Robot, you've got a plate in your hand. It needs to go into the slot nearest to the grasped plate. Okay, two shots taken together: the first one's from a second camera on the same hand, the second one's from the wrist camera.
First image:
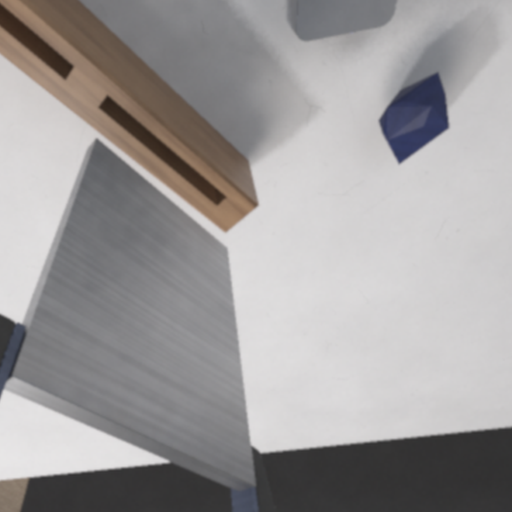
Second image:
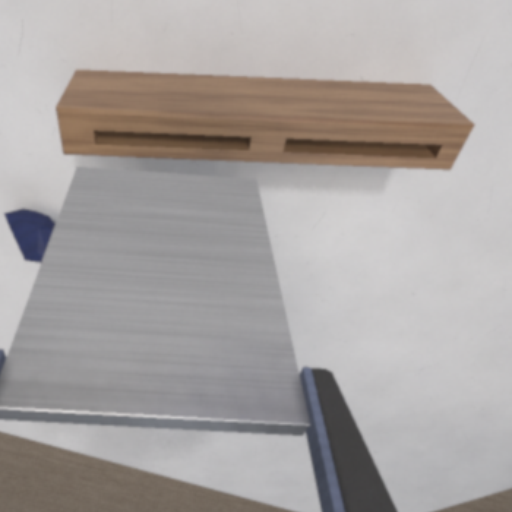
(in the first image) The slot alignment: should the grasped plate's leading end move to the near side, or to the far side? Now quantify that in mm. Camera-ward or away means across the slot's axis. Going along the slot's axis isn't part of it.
2.0 mm to the near side
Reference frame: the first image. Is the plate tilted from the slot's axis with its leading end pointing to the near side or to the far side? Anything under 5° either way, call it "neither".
neither
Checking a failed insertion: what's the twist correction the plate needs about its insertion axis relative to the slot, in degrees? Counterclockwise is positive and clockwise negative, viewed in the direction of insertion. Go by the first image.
2°
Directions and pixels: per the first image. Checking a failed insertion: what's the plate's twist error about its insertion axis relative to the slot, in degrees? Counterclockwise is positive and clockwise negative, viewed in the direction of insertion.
-2°
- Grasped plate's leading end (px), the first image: [163, 202]
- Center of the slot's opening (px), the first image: [167, 155]
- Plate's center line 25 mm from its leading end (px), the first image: [161, 246]
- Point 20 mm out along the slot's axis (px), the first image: [165, 180]
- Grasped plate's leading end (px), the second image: [167, 178]
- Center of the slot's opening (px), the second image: [172, 140]
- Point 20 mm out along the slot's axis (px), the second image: [171, 166]
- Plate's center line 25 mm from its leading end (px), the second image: [164, 222]
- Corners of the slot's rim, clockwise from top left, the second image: [93, 130], [251, 136], [249, 150], [95, 144]
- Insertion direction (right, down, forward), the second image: [0.02, -0.68, 0.73]
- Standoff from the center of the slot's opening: 31.7 mm
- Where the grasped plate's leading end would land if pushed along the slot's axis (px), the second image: [169, 136]
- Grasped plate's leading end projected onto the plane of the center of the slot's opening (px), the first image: [166, 160]
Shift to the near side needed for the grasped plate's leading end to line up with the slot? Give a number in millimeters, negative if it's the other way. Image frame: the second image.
-1.6
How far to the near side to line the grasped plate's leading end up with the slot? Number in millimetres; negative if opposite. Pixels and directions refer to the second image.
-1.6
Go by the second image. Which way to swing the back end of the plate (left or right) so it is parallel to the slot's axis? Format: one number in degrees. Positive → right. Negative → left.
0
